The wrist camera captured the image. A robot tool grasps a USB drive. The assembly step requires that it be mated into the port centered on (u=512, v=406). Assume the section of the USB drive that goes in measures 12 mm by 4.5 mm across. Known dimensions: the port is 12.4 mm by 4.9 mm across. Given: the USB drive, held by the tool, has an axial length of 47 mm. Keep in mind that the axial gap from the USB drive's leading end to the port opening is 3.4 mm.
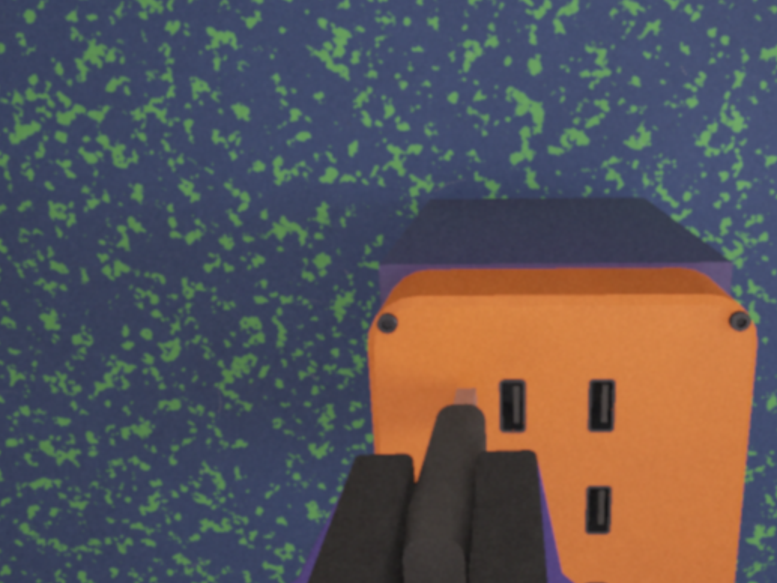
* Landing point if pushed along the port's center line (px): (468, 404)
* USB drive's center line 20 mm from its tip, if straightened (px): (459, 473)
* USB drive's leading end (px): (467, 412)
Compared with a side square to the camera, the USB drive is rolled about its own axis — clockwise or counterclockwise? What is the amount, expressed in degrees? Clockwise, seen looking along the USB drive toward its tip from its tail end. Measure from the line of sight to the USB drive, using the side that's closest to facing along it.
13° counterclockwise
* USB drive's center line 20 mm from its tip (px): (457, 465)
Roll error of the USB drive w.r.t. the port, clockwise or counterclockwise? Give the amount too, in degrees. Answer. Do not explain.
2° counterclockwise
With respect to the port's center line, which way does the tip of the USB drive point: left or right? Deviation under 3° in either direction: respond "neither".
neither
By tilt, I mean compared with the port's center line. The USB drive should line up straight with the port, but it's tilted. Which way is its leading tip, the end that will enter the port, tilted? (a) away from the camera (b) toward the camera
a
